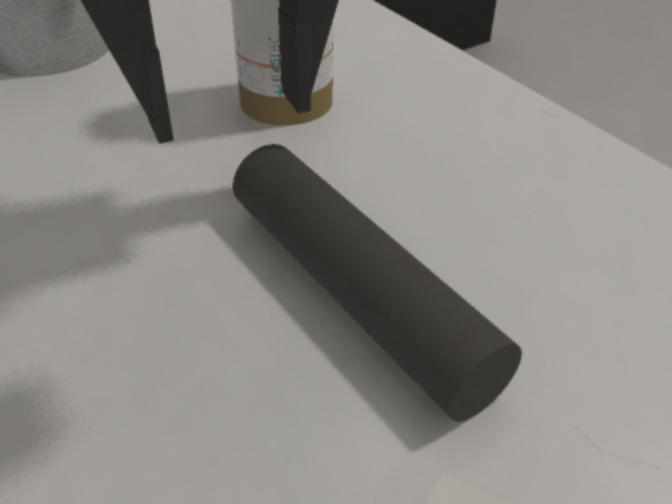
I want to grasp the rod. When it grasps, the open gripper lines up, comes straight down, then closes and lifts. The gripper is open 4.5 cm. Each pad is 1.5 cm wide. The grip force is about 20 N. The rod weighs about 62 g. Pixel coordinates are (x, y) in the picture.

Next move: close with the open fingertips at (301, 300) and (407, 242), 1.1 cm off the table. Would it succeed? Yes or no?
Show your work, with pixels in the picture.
Way in: clear.
The fingers overlap it by 1.7 cm from their tips.
Width at the pads: 2.7 cm
Once gripped, the pads press on it head-on.
Weight: about 62 g
Center of mass: (357, 263), 0.1 cm horizontally from the middle of where it's gripped
The pads can hold that.
Answer: Yes
